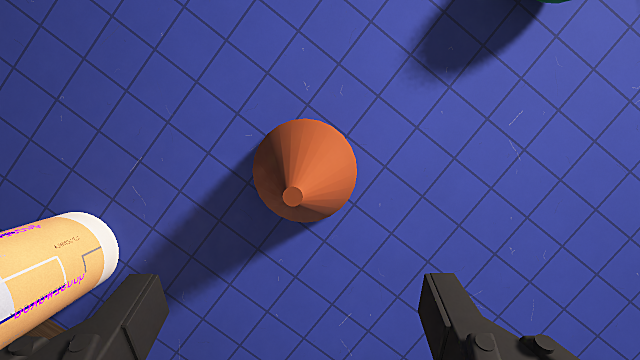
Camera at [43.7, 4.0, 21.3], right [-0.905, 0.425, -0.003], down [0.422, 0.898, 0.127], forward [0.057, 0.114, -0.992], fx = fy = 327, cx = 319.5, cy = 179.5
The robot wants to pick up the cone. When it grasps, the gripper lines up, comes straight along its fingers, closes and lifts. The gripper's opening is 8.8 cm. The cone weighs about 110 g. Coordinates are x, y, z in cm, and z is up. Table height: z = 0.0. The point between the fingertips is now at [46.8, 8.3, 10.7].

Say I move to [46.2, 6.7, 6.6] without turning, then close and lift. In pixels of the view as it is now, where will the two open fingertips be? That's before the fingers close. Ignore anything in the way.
[200, 216] and [391, 215]

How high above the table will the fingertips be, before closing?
6.6 cm

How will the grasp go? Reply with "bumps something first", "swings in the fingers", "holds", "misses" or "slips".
slips

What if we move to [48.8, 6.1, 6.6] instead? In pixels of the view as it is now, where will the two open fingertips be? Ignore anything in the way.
[145, 226] and [335, 225]

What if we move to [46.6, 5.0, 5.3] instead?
[187, 182] and [365, 181]
